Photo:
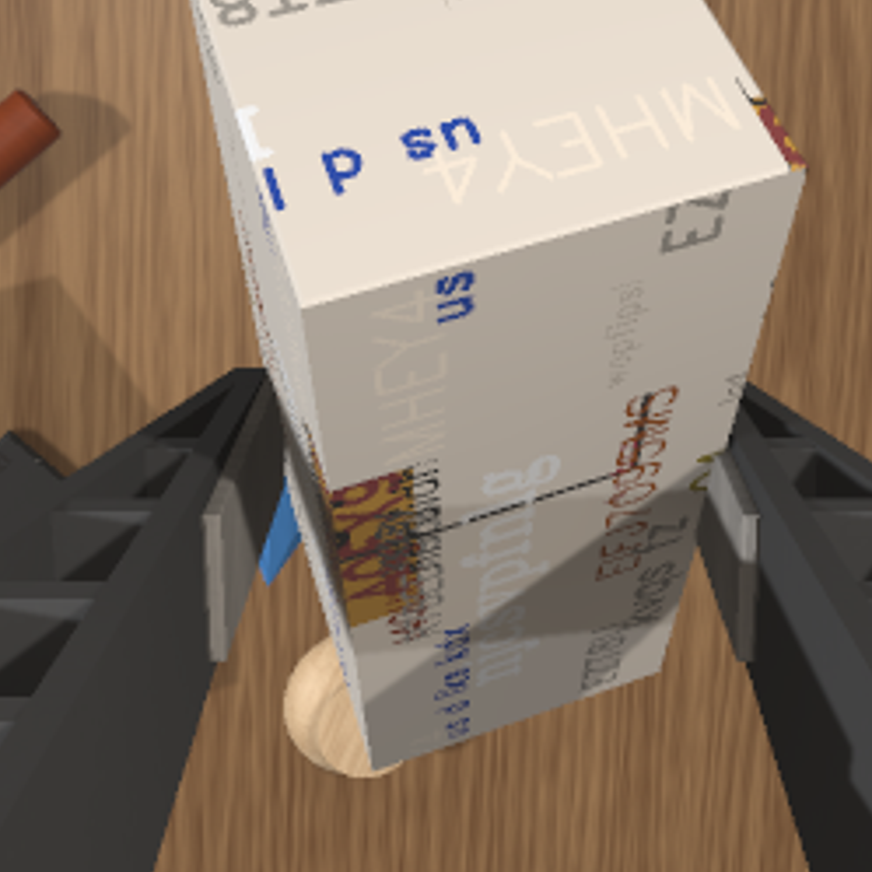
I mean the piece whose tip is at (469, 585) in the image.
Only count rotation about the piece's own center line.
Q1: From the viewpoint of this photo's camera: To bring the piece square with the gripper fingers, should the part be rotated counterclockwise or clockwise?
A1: clockwise
